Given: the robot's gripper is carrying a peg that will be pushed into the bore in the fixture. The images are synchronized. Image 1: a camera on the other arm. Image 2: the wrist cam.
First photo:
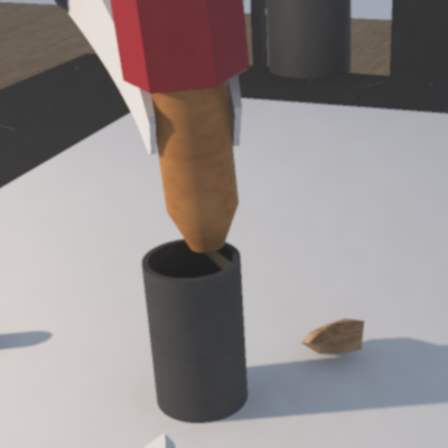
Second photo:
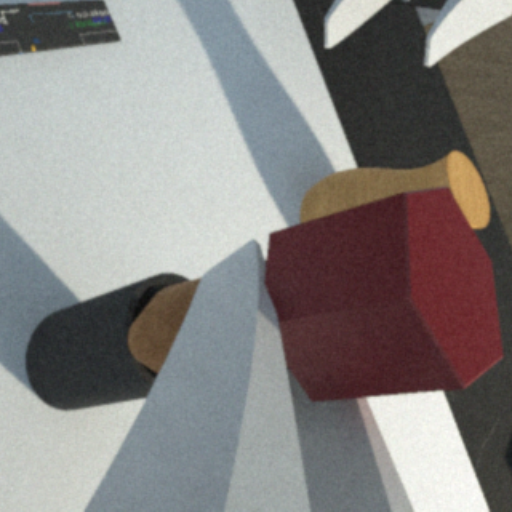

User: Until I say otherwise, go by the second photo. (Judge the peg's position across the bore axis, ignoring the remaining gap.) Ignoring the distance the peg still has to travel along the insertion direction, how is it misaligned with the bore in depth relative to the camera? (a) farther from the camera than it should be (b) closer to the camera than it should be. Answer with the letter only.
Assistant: b

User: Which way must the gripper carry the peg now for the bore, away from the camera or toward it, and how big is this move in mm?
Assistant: Away from the camera, 10.8 mm.

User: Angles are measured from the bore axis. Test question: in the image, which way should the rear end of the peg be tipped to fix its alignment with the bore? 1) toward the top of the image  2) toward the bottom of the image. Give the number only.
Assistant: 1

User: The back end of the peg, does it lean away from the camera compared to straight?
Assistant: Yes
